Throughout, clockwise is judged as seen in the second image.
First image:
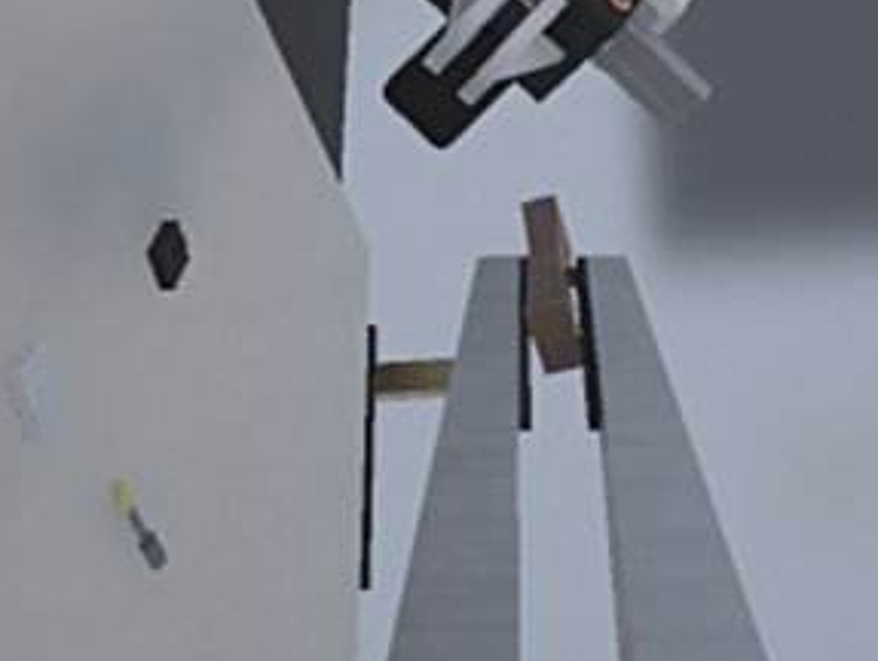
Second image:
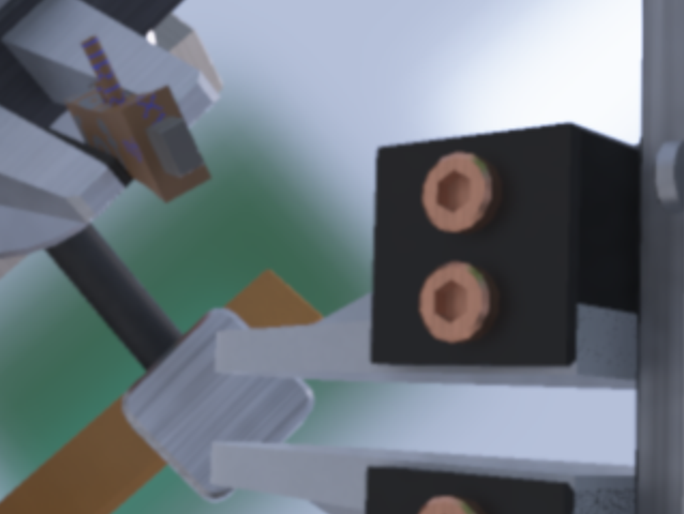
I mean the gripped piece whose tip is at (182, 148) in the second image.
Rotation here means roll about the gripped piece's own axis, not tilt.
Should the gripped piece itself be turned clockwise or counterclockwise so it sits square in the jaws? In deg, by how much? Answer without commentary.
counterclockwise, 15 deg
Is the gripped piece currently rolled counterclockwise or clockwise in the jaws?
clockwise
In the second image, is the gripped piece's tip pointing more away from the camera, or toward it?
toward
